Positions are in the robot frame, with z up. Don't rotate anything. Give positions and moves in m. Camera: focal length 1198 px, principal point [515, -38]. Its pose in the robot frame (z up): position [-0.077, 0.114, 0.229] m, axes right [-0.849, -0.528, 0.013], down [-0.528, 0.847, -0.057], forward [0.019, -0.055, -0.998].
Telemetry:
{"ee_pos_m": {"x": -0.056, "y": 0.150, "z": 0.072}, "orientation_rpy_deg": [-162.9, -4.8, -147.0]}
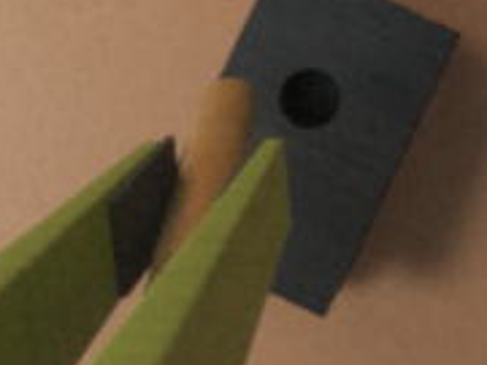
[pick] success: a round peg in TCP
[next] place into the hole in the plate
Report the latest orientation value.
[-162.9, -4.8, -147.0]
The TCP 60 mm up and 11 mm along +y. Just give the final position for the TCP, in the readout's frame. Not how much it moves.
{"x": -0.056, "y": 0.161, "z": 0.132}
